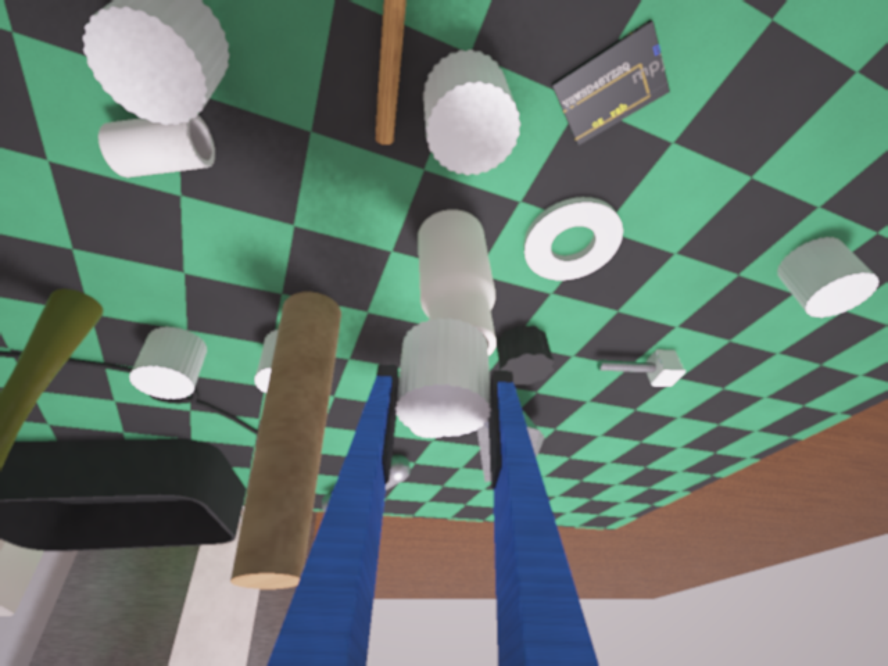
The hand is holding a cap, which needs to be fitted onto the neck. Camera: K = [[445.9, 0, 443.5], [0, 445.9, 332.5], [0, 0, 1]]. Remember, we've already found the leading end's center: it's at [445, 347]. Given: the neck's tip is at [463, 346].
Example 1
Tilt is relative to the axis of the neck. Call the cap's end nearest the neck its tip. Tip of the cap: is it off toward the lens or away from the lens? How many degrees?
Away from the lens, 2.6°
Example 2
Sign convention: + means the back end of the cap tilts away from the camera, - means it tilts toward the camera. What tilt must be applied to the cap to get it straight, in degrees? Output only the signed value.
+2.6
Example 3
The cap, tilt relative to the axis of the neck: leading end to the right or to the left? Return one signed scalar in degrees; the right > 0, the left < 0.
5.2
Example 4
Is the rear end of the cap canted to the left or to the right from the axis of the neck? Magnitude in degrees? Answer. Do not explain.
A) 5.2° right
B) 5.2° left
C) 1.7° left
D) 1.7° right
B
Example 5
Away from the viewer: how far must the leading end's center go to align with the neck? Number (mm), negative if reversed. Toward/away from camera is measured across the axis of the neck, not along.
6.9
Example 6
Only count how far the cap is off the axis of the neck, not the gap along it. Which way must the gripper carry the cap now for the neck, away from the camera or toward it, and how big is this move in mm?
Away from the camera, 6.9 mm.
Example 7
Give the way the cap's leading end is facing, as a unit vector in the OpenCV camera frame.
[0.03, -0.74, 0.67]
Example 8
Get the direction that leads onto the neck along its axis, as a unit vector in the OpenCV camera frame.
[-0.06, -0.77, 0.64]
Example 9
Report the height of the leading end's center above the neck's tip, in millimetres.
4.8 mm
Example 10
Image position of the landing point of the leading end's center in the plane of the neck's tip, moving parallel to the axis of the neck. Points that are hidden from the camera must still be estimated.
[444, 335]
